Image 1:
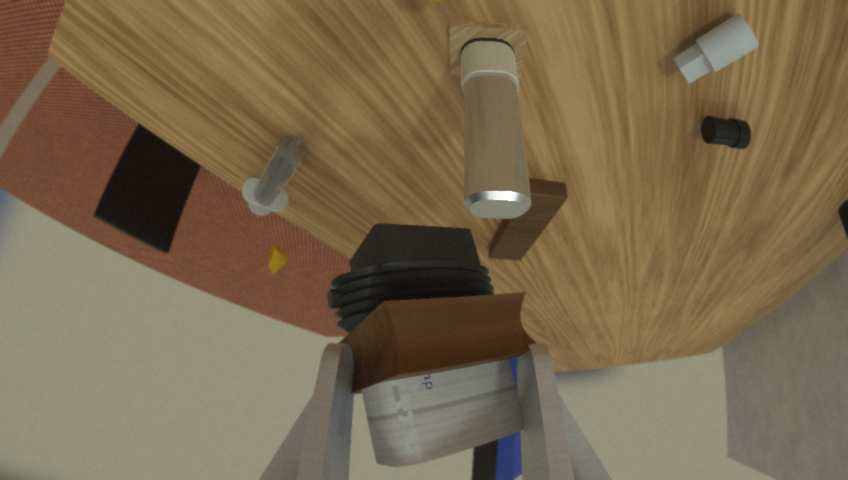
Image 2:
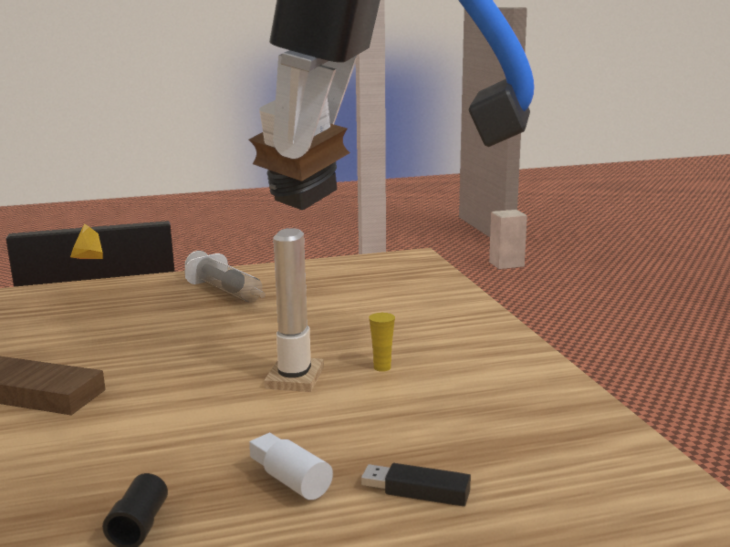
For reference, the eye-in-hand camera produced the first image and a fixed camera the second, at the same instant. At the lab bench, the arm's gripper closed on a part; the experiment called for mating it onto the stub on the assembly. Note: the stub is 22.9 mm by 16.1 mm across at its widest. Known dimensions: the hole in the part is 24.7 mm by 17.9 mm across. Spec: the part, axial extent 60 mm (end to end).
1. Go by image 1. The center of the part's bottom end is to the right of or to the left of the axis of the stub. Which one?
left
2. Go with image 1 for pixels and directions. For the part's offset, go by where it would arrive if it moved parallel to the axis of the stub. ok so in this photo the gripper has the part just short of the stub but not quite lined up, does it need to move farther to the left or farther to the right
farther to the right
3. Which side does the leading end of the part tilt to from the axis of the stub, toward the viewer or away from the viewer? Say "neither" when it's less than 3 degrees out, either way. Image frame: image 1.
neither
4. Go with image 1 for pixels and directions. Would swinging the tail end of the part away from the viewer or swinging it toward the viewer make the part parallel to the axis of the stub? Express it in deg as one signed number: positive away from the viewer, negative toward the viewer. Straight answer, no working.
-1
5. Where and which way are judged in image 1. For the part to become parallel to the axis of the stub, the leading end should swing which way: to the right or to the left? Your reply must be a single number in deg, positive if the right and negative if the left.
16
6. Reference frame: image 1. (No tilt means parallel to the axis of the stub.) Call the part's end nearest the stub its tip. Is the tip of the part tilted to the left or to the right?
The tip is tilted to the left.
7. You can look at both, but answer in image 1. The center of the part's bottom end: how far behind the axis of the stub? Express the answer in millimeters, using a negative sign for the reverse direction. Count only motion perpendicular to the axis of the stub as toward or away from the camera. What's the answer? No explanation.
-4
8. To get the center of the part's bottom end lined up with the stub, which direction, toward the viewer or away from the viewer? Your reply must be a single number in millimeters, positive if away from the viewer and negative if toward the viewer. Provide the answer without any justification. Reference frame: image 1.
4
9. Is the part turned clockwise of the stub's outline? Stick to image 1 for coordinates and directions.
Yes.
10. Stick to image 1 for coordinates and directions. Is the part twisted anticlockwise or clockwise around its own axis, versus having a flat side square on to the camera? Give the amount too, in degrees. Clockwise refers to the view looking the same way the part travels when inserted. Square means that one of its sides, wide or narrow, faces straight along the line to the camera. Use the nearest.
clockwise, 30 degrees
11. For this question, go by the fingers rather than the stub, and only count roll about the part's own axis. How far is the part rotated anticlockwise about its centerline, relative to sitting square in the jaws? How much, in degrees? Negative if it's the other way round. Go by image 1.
-29
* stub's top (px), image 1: (497,209)
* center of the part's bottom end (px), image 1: (408,245)
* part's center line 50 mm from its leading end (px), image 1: (445,411)
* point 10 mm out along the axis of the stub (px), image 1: (498,236)
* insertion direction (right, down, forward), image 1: [0.06, -0.90, 0.43]
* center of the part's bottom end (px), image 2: (306,194)
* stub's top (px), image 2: (288,232)
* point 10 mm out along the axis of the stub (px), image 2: (287,215)
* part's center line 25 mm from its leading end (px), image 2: (301,157)
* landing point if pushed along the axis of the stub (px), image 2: (307,220)
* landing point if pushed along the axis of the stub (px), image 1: (413,200)
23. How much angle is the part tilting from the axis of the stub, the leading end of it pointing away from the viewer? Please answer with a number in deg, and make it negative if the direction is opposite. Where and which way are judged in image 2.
15
